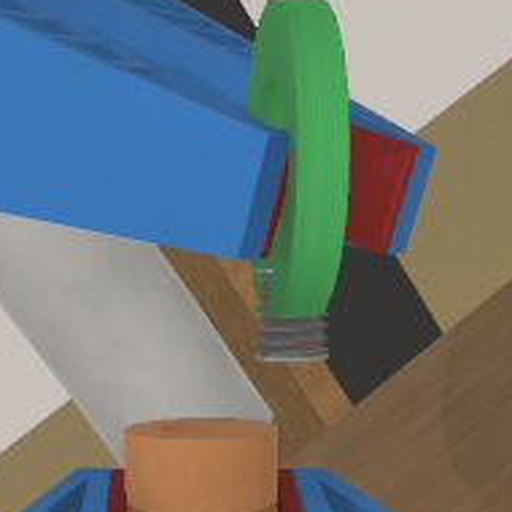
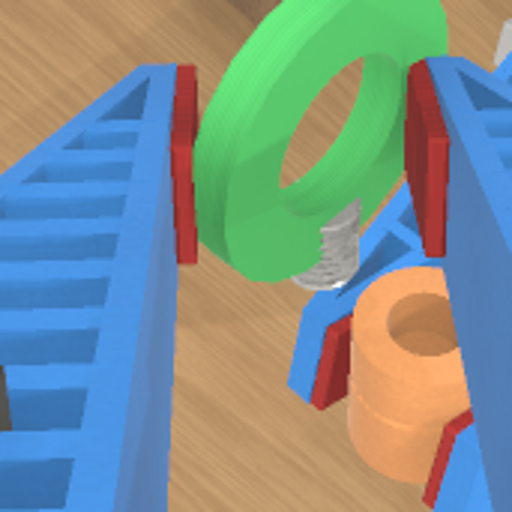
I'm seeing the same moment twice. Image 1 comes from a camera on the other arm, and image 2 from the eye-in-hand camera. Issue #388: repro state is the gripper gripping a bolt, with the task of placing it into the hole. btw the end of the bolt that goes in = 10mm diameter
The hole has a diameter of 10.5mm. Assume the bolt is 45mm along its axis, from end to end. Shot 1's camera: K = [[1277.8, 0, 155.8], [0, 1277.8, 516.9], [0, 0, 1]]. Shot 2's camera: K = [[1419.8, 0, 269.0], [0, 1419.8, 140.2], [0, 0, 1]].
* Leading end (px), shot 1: (291, 359)
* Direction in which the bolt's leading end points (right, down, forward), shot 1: [0.02, 0.98, 0.21]
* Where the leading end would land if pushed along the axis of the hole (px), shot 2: (319, 301)
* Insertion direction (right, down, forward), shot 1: [0.02, 0.98, 0.21]
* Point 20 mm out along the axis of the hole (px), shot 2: (437, 221)
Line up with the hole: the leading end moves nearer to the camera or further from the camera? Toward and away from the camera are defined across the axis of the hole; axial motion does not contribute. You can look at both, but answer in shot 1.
Nearer
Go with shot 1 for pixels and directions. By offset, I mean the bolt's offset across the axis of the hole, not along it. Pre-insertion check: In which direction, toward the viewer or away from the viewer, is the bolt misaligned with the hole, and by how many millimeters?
Away from the viewer, 8.5 mm
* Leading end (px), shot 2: (320, 263)
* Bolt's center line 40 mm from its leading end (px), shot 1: (292, 37)
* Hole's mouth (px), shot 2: (426, 323)
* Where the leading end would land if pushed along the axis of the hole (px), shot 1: (291, 417)
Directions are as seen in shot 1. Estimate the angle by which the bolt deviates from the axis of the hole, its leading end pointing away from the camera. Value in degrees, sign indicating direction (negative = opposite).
0
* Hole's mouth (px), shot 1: (200, 428)
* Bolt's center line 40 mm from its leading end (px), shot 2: (325, 24)
